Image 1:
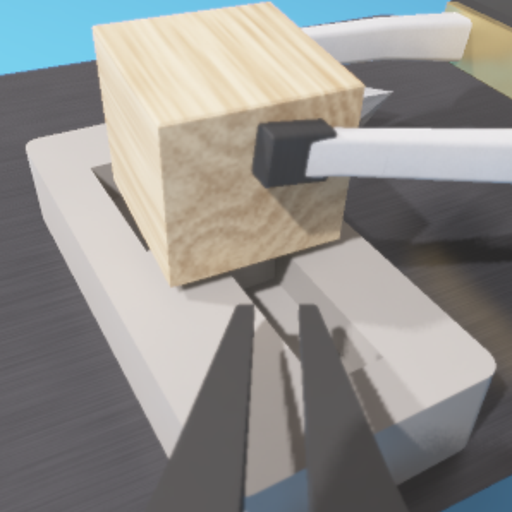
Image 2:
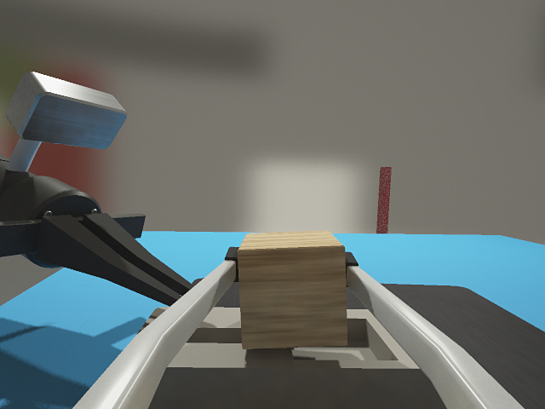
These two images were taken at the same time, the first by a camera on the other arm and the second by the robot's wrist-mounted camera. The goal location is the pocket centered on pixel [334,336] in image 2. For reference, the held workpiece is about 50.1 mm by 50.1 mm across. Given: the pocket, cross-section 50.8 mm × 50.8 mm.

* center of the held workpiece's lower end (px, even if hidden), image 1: x=222, y=209
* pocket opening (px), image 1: x=191, y=185
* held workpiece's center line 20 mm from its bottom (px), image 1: x=222, y=152
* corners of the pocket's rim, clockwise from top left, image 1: x=89, y=167, x=226, y=134, x=300, y=204, x=146, y=251
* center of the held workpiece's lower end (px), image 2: x=292, y=326
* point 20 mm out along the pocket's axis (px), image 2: x=336, y=300
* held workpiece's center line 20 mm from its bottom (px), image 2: x=291, y=290
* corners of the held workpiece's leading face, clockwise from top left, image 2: x=250, y=311, x=330, y=308, x=346, y=345, x=243, y=349
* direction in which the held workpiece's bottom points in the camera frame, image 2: [0.04, 1.00, 0.07]
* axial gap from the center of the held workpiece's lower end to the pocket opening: 5 mm
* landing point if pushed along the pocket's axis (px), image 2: x=292, y=335
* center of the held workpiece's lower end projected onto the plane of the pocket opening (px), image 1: x=223, y=223
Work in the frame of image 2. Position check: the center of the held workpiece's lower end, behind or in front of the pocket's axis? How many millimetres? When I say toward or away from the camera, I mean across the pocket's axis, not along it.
4 mm in front
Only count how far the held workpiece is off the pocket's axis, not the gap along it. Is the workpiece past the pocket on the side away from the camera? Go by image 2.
No
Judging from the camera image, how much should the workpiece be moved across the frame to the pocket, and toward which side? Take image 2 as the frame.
23 mm toward the right
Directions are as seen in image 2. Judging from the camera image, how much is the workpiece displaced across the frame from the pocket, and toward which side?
23 mm toward the left
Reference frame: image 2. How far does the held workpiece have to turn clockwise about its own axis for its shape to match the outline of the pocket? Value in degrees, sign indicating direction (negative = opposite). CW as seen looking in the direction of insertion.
-4
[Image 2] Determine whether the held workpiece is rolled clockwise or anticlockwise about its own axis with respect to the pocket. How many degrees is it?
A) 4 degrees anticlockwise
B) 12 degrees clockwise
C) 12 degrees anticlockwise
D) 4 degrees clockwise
D
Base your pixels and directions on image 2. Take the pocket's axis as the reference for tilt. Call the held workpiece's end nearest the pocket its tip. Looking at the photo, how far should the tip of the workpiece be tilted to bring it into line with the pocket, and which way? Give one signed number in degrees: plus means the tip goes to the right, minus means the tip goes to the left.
-4°
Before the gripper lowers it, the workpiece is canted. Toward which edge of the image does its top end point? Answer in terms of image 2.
Left
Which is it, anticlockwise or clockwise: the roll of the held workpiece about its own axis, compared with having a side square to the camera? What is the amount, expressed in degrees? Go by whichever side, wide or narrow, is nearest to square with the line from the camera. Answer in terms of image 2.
2 degrees anticlockwise
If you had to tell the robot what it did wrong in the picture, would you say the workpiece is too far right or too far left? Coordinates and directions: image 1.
I'd say it's too far right.
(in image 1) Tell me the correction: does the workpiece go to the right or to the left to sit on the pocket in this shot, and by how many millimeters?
To the left, 9 millimeters
